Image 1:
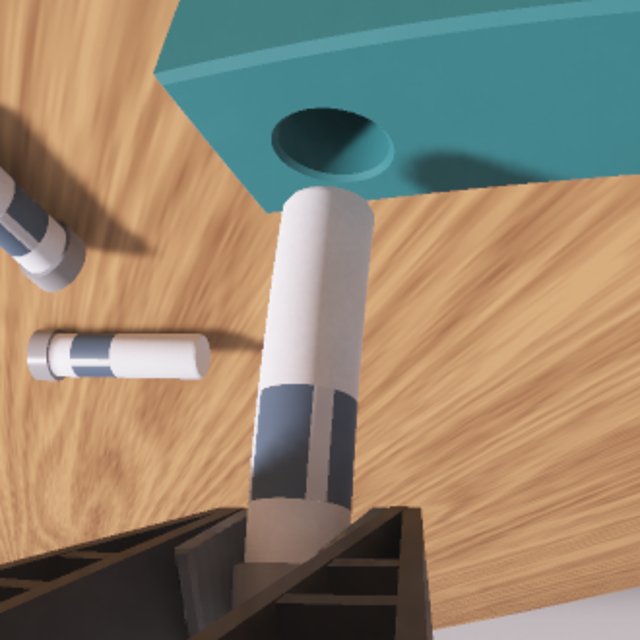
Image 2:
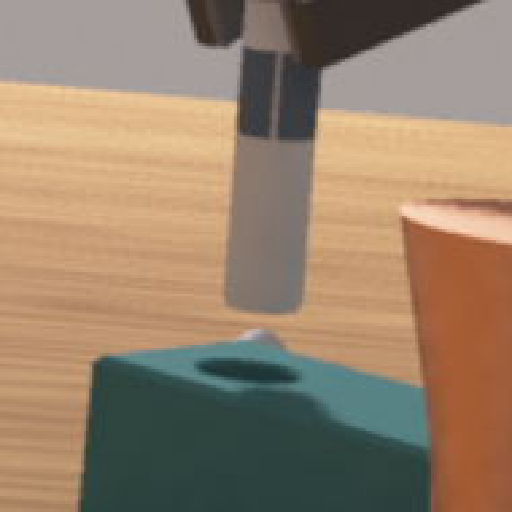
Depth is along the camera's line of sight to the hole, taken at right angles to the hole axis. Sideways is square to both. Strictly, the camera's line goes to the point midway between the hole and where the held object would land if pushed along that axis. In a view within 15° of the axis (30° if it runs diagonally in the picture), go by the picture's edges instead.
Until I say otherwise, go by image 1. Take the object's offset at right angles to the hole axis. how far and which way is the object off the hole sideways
1.1 mm right
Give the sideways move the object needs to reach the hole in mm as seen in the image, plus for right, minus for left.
-1.1 mm
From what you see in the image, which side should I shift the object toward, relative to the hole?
The left
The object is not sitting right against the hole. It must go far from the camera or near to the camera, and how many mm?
Far from the camera, by 0.6 mm.
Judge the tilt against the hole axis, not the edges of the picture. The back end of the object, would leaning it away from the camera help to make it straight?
No
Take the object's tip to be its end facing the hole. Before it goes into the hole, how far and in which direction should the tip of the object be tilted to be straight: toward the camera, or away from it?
2° away from the camera
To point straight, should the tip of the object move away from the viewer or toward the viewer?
away
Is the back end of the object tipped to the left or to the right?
right
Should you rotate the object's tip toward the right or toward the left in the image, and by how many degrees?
Toward the right, 2°
